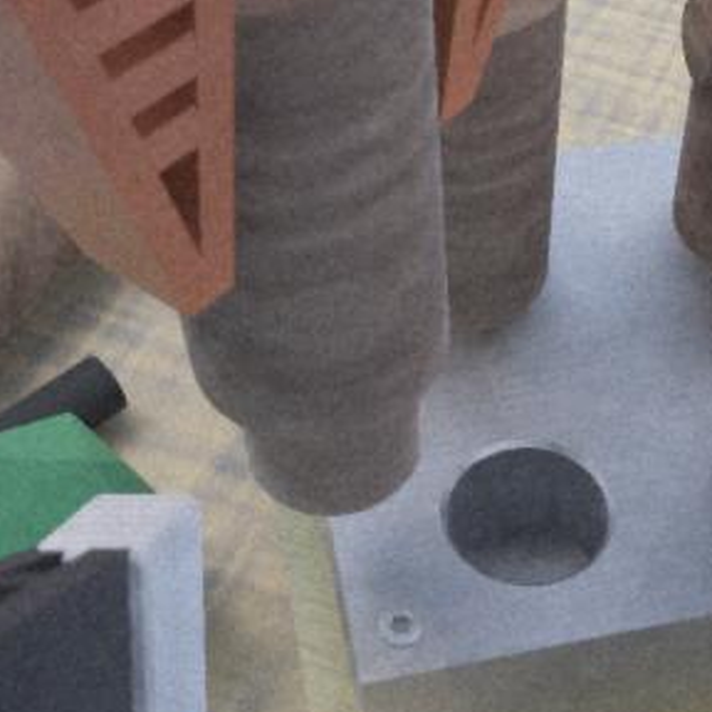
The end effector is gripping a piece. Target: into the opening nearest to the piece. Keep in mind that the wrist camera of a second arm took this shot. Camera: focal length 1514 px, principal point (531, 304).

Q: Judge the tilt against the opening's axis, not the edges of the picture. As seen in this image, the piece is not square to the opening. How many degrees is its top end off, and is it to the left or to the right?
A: 2 degrees, to the left
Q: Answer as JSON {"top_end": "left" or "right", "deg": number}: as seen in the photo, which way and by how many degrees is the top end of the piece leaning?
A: {"top_end": "left", "deg": 2}
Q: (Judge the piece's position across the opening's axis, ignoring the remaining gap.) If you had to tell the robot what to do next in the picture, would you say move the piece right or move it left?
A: I'd say move it right.
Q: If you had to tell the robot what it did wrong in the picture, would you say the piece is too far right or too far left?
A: I'd say it's too far left.
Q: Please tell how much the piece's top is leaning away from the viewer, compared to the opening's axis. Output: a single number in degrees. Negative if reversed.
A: 0
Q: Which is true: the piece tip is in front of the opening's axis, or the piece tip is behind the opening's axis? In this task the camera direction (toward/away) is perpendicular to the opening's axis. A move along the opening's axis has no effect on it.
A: in front
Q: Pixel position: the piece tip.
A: (336, 447)
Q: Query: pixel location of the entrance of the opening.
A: (528, 509)
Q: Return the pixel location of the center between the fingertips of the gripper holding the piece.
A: (291, 172)
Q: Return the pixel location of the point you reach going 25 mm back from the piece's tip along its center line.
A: (312, 288)
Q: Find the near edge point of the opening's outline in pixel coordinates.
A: (531, 580)
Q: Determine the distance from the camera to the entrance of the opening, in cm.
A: 18.3 cm
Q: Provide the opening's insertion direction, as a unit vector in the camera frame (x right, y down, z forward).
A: [-0.04, 0.67, 0.75]
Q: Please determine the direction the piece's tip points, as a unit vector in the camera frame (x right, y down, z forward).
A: [-0.01, 0.67, 0.74]
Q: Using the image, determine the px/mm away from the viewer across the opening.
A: 7.0
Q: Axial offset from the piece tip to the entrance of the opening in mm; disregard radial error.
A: 19.8 mm
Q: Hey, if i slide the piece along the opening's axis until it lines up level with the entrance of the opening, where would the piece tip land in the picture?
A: (345, 548)
